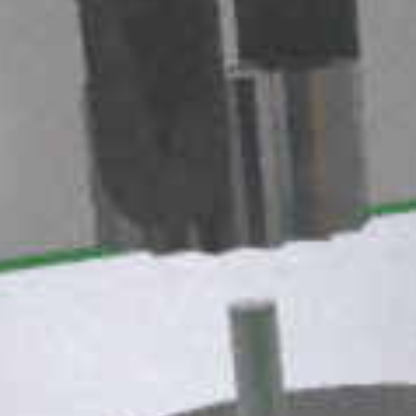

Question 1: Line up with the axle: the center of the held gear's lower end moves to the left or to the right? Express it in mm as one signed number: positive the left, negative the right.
-1
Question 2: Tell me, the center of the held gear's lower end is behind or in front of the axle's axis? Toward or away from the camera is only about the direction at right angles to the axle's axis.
In front
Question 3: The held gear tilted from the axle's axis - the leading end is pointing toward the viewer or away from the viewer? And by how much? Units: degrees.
Toward, 1.4 degrees
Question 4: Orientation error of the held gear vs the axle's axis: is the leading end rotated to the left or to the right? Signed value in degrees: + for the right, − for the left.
-0.8
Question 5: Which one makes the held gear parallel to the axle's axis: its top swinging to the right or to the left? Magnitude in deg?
Left, 0.8 degrees
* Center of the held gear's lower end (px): [234, 232]
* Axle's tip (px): [251, 303]
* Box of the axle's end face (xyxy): [227, 298, 276, 308]
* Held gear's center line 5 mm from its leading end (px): [230, 193]
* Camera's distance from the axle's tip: 26.7 cm
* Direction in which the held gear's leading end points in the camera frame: [0.07, 0.98, 0.18]
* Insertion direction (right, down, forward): [0.08, 0.98, 0.20]
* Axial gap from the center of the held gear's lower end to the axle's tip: 12 mm
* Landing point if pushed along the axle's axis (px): [243, 327]
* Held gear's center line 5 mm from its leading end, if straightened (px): [230, 193]
